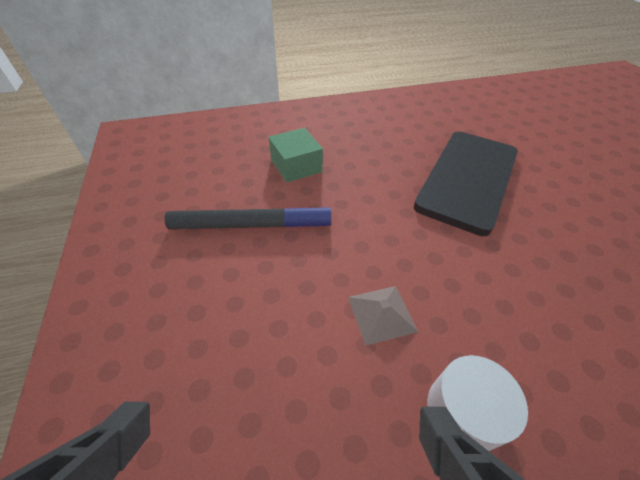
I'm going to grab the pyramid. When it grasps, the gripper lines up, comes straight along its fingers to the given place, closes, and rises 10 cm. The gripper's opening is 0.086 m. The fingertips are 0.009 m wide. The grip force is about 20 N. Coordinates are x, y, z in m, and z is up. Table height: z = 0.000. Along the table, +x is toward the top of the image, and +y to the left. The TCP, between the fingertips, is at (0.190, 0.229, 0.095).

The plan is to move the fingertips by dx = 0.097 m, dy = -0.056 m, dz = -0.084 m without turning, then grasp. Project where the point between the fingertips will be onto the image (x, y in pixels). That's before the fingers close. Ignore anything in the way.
(381, 297)

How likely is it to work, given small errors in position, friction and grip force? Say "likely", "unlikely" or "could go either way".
unlikely
